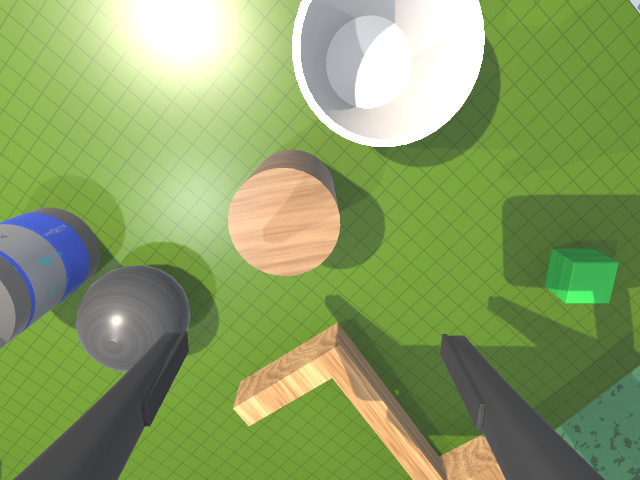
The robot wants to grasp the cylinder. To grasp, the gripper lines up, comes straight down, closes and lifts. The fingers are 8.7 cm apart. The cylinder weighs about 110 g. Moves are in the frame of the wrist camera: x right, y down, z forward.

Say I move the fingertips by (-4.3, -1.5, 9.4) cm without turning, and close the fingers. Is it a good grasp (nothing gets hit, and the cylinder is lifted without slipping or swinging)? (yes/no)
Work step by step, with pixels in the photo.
Open fingertips: (163, 275) and (318, 276)
Their height above the table: 5.2 cm
Way in: clear.
Between the pads: nothing. They close 0.7 cm to the side of it.
Answer: no

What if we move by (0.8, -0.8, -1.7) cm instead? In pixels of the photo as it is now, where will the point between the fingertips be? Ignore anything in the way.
(340, 328)

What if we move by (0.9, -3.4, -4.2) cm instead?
(348, 246)

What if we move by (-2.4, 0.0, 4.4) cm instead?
(263, 318)
